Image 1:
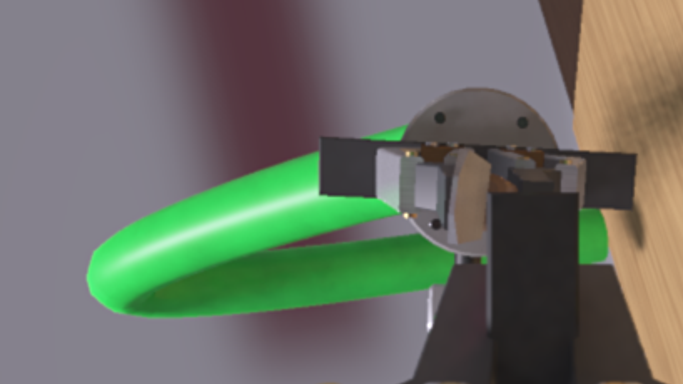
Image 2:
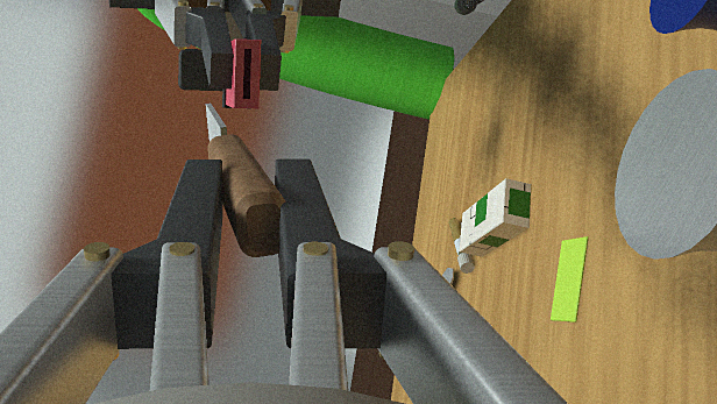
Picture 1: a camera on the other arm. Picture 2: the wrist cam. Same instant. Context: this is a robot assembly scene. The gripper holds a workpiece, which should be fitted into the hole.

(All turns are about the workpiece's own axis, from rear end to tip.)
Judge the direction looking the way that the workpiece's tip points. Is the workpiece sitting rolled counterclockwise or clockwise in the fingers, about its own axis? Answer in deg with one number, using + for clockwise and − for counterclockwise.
-5
